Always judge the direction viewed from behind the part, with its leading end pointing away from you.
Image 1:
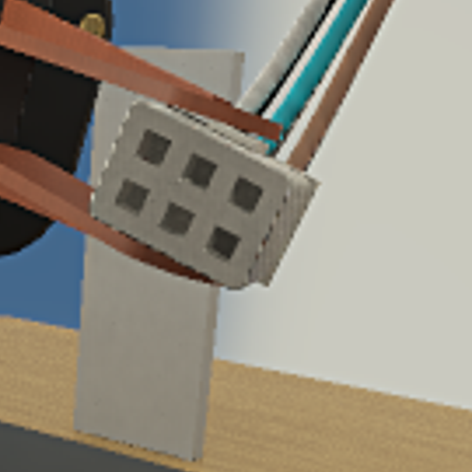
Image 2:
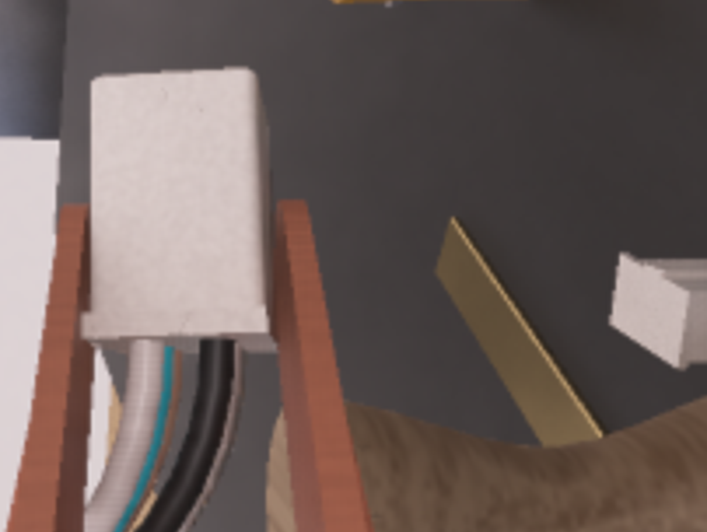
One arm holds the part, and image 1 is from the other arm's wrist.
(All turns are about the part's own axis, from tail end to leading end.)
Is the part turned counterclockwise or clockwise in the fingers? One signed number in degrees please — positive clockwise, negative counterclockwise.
-7

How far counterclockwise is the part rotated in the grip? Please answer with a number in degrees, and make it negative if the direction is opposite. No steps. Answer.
7
